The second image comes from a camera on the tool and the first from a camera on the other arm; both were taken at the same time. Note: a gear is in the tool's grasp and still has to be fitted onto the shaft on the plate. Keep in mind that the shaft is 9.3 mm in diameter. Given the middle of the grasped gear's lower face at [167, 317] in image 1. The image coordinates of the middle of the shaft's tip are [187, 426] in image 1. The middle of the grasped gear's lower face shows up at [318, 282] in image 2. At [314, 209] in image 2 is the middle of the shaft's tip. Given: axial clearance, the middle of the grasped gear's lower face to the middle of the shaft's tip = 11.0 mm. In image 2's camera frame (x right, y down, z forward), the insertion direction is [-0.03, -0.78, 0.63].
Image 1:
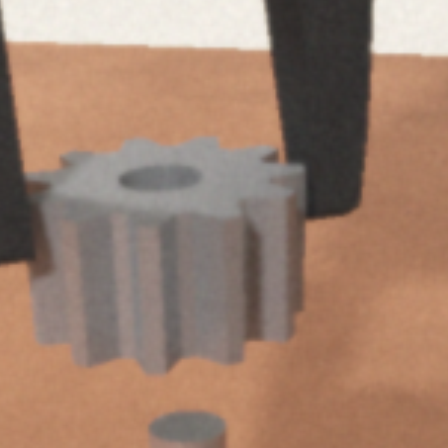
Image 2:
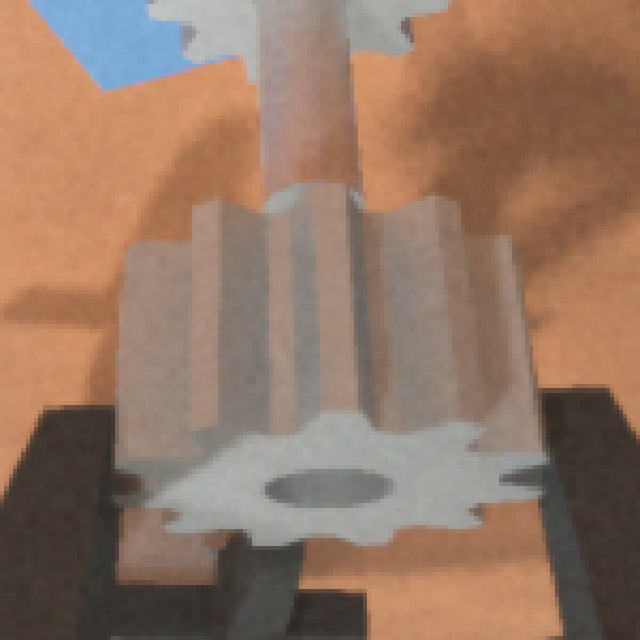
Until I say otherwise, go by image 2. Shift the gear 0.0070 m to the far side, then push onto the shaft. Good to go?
Not yet. Swing the gear's rear end 2 deg to the near side, pivoting on its leading end. Then make that move, and slide it straight on.
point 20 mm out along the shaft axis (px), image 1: [181, 259]
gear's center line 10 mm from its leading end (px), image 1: [163, 234]
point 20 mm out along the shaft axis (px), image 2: [328, 423]
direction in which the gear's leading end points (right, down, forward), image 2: [-0.02, -0.80, 0.60]
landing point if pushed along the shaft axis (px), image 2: [311, 167]
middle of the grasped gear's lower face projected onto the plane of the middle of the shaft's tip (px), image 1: [171, 404]
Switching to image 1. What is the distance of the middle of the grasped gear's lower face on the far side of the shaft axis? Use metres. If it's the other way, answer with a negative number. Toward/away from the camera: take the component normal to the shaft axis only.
0.0068
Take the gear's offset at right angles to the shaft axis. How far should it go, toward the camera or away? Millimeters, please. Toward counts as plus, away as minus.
+6.8 mm
